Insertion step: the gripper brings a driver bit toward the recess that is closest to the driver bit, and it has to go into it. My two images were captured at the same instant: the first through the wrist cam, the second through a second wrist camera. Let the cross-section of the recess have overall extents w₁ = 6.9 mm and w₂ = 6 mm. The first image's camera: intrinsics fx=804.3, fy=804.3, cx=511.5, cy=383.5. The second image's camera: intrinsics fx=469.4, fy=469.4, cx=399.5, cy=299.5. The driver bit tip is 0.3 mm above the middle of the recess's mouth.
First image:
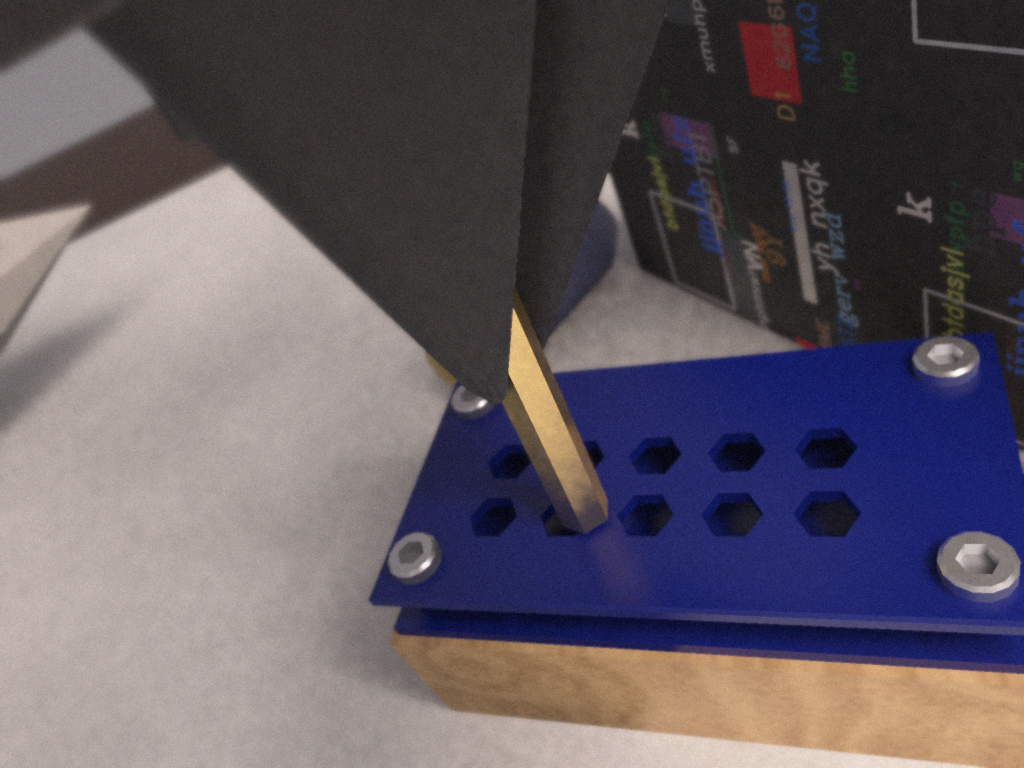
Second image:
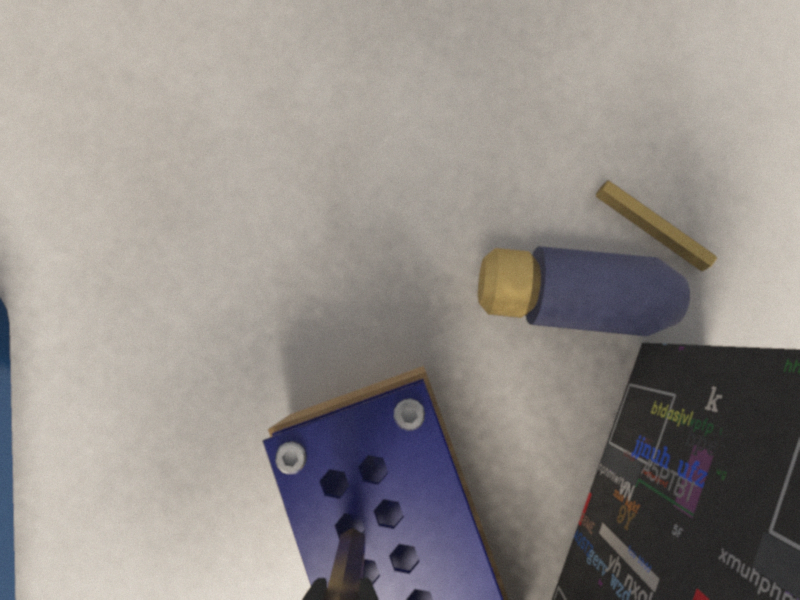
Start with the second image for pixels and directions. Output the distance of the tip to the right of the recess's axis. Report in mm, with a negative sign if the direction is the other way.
1.6

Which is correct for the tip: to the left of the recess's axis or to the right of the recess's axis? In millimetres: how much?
Right, 1.6 mm

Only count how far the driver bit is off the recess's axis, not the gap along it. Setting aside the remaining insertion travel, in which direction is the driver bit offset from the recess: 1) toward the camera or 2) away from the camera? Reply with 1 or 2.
2

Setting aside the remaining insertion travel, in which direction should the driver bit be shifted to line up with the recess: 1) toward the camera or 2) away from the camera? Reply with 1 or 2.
1

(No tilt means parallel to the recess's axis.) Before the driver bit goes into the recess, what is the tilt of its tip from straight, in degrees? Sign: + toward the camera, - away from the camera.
-2°

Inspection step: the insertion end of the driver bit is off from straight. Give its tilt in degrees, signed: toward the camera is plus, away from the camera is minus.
-2°

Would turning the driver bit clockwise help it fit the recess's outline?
No.

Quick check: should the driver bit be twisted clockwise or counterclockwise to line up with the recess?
counterclockwise

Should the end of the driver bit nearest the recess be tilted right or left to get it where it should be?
right

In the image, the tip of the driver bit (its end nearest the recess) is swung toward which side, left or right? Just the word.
left
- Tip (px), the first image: (586, 515)
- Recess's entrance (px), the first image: (565, 515)
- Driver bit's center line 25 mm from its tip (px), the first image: (515, 361)
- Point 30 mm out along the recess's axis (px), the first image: (472, 338)
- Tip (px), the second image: (353, 541)
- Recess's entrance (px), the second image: (349, 528)
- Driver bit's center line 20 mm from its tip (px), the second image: (344, 588)
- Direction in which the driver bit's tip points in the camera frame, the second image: [-0.02, 0.10, 0.99]
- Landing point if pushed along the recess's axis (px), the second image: (353, 541)
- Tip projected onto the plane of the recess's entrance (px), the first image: (587, 516)
